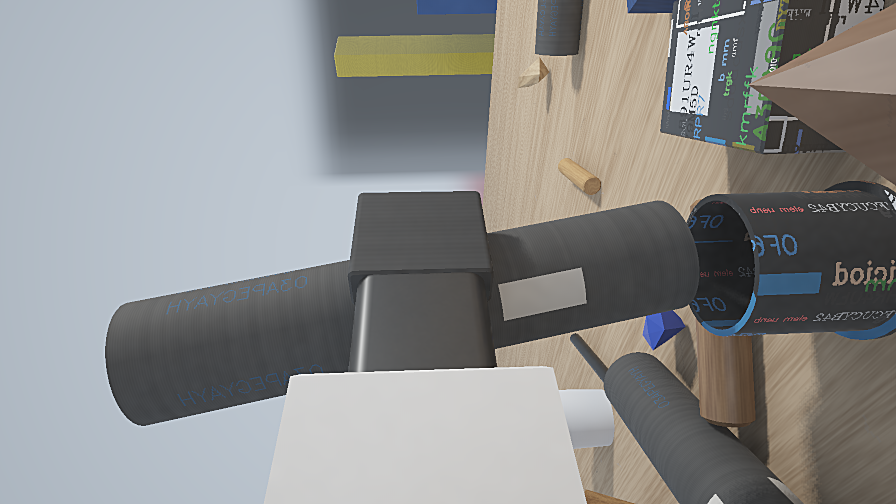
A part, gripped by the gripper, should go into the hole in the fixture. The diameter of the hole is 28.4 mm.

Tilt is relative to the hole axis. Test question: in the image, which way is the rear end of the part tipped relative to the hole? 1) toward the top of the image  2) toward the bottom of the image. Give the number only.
2

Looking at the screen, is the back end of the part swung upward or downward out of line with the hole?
downward

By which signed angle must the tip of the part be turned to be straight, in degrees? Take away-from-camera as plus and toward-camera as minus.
-4°

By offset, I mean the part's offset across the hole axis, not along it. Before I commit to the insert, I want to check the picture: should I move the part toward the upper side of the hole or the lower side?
Move it toward the lower side in the picture.

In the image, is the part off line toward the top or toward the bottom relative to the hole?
Toward the top

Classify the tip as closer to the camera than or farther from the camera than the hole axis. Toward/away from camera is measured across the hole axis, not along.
Farther

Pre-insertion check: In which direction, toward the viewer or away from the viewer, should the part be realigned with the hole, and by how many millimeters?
Toward the viewer, 8.0 mm
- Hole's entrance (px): x=714, y=264
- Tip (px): x=665, y=254
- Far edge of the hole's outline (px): x=683, y=265
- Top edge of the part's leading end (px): x=654, y=200
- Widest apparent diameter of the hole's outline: 129 px
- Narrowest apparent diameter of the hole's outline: 71 px
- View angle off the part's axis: 61 degrees
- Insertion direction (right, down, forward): [1.00, -0.03, 0.04]
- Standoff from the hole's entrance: 7.2 mm
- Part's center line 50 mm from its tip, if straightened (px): x=454, y=261
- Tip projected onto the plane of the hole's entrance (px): x=695, y=253
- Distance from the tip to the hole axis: 8.5 mm
